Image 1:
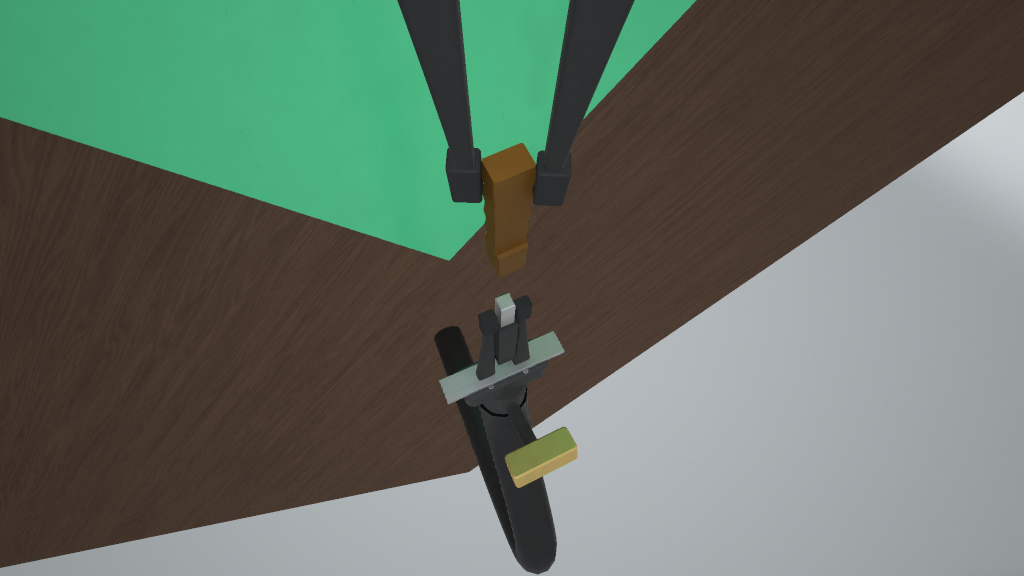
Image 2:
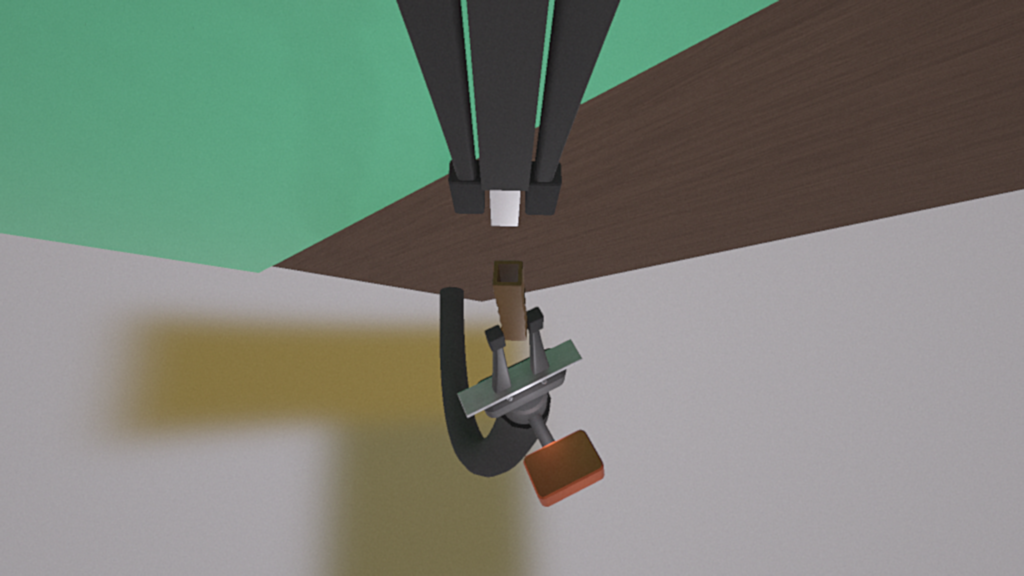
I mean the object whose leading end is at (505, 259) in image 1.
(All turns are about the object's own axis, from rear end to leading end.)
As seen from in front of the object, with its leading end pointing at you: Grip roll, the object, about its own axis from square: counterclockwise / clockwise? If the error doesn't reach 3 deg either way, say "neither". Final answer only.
clockwise
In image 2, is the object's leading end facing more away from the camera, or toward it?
toward
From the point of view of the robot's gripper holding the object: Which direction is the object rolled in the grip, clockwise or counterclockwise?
counterclockwise
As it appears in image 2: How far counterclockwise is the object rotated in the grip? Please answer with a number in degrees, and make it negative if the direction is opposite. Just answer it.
-28
